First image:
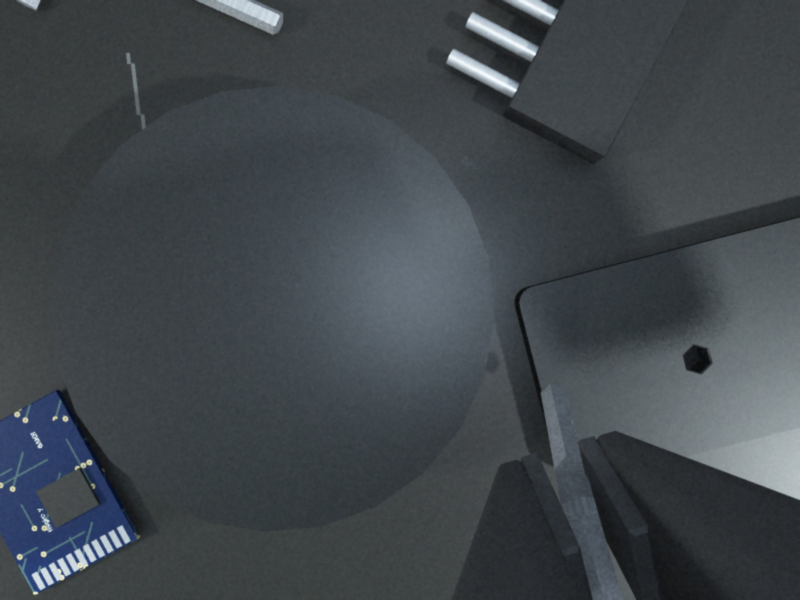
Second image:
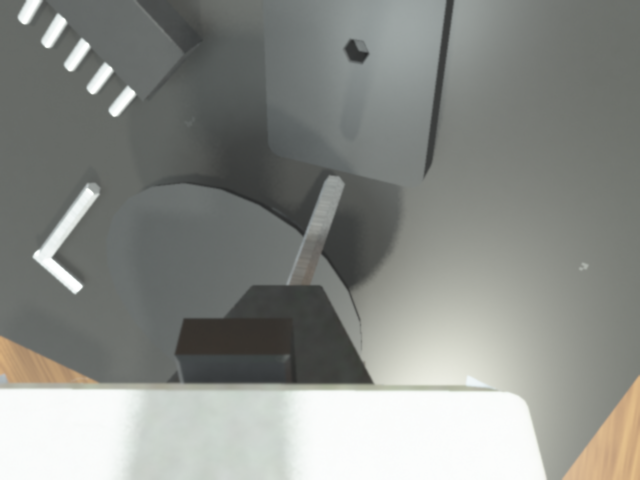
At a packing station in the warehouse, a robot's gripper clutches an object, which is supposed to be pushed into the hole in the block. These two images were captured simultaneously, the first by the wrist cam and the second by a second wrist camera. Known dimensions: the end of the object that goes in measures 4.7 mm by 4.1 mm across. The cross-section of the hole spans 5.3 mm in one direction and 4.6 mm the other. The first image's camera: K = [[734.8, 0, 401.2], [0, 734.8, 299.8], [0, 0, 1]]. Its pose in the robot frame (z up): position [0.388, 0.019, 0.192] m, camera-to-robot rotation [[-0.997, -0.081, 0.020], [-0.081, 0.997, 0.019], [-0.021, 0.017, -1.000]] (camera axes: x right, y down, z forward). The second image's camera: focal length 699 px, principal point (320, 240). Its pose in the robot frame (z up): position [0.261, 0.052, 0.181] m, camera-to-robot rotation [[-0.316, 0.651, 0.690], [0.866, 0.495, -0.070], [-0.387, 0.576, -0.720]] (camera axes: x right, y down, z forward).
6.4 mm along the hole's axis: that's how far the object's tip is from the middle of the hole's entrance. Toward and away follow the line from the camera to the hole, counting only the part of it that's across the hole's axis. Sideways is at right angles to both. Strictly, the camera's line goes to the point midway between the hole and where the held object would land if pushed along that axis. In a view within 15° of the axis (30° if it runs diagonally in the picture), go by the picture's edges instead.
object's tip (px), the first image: (553, 395)
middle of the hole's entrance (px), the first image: (697, 359)
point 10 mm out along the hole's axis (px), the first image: (719, 364)
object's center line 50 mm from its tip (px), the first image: (584, 529)
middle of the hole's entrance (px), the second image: (356, 51)
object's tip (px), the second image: (334, 182)
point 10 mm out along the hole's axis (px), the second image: (338, 70)
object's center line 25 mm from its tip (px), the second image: (306, 262)
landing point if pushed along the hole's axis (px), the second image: (345, 168)
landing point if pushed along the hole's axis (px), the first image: (547, 390)
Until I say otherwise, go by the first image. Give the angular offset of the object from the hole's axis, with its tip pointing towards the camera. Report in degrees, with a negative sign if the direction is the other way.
-2
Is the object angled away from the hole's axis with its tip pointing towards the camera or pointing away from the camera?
away
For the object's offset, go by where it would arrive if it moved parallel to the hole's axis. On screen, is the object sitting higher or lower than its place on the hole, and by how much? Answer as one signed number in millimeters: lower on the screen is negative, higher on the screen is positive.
-16.8 mm
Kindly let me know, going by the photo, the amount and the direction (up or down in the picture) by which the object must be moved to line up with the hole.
Up, 16.8 mm
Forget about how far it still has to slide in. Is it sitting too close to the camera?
Yes
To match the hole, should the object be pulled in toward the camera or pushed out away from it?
Pushed out
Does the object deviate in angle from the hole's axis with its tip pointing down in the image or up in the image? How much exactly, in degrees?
up, 12 degrees
